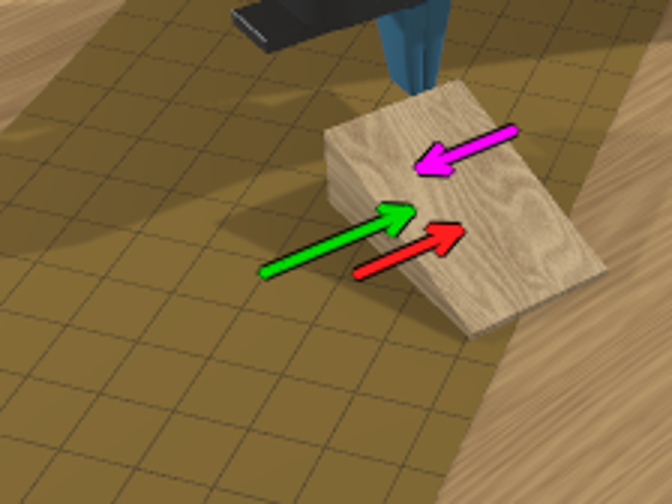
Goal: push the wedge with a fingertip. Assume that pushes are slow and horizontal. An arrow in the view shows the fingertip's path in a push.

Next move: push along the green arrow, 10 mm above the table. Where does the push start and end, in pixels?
From [264, 273] to [409, 211]

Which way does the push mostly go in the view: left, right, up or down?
right

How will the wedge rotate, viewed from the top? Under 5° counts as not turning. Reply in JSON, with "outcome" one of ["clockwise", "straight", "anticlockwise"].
{"outcome": "straight"}
